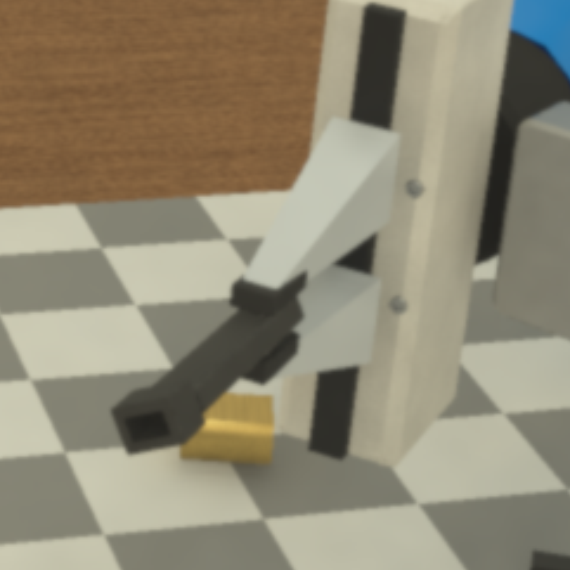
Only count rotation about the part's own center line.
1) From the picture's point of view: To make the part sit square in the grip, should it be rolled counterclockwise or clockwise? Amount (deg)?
28 degrees clockwise

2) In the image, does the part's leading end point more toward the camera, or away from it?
toward

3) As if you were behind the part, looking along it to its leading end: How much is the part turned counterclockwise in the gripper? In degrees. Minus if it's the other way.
-28

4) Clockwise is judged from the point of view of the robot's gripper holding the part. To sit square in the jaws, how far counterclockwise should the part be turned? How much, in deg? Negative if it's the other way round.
+28

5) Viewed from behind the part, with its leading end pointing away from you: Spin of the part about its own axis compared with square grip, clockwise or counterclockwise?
clockwise
